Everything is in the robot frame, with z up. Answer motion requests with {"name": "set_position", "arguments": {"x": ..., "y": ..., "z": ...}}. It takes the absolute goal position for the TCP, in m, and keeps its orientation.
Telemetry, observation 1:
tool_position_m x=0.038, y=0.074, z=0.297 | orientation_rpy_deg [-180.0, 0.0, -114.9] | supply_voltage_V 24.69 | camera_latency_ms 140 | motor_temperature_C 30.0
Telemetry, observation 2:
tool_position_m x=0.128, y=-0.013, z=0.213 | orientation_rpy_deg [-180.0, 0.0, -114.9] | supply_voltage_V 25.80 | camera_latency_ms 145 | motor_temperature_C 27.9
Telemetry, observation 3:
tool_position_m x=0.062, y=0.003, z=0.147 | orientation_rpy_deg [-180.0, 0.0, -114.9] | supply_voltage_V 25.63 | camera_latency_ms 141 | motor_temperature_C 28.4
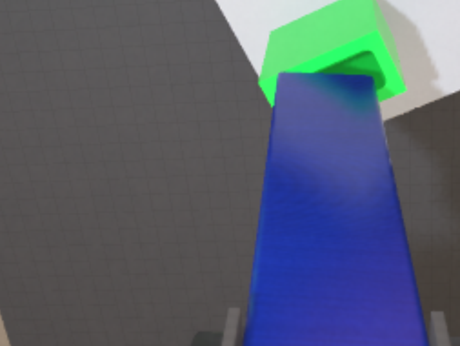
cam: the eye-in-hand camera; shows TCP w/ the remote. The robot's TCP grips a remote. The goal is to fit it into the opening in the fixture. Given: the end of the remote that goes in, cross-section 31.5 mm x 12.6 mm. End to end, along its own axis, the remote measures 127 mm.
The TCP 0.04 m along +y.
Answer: {"name": "set_position", "arguments": {"x": 0.062, "y": 0.043, "z": 0.147}}

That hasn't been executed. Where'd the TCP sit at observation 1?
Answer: x=0.038, y=0.074, z=0.297

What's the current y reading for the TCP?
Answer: 0.003
